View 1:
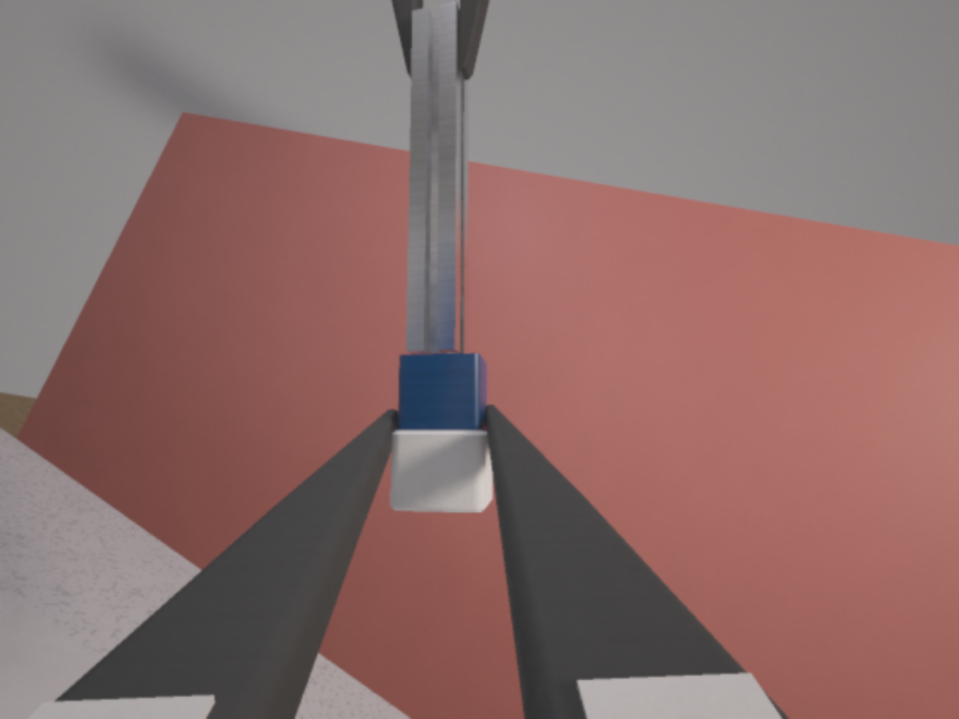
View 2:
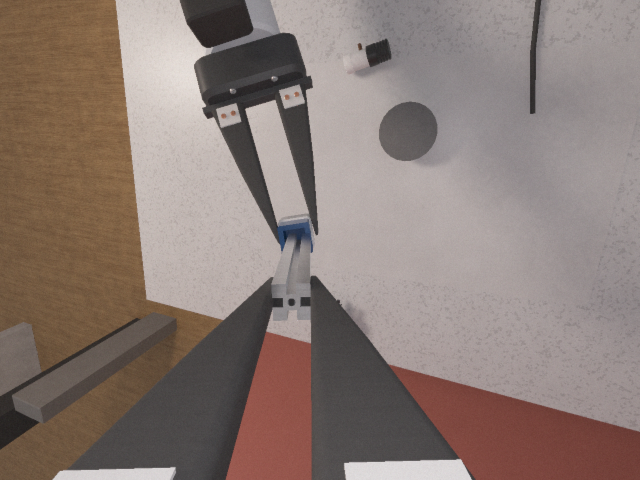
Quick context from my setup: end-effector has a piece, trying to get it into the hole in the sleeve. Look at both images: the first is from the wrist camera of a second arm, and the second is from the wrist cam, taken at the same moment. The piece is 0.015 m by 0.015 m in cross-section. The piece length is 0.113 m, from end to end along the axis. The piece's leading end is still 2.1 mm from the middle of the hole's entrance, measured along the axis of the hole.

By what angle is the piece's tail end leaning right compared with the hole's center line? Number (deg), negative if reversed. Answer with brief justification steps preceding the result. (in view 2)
Tip at (299, 243)
50 mm back along its center line: (297, 261)
If it were straight, that would be at (297, 261)
The difference has a component of 0.0 px left
At about 1.76 px/mm, that's 0.0 / 1.76 = 0.0 mm
Its tail end leans asin(0.0 / 50) = 0° that way
Answer: 0
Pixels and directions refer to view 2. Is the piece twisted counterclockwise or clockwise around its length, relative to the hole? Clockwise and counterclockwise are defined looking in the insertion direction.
Clockwise
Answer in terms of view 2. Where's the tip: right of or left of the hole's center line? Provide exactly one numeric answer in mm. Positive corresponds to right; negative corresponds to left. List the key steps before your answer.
Tip at (299, 243), hole at (295, 239)
Gap along the axis ≈ 2.1 mm
Pushed straight in, it lands at (299, 243)
Its miss has a component of 4.5 px right
Scale that way ≈ 1.4 px/mm
Offset = 4.5 / 1.4 = 3.2 mm
Answer: 3.2
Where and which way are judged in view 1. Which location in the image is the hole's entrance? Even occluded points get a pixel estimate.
(445, 359)
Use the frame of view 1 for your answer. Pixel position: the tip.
(438, 354)
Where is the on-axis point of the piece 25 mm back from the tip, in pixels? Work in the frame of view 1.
(438, 274)
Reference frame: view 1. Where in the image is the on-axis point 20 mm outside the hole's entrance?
(445, 294)
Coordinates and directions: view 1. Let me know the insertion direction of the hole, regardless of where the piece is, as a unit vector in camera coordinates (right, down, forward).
[0.00, 0.99, -0.15]
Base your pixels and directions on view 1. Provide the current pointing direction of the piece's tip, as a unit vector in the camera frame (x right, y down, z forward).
[0.00, 0.99, -0.15]
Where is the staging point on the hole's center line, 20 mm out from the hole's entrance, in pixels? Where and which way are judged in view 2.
(294, 245)
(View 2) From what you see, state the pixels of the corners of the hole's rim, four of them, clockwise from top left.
(282, 230), (304, 227), (307, 248), (286, 251)
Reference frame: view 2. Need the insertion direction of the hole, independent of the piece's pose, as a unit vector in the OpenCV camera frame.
[0.00, -0.18, 0.98]
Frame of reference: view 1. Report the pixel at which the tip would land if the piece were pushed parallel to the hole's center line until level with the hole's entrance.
(438, 361)
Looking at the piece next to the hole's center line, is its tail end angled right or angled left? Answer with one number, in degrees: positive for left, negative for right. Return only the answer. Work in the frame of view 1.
0
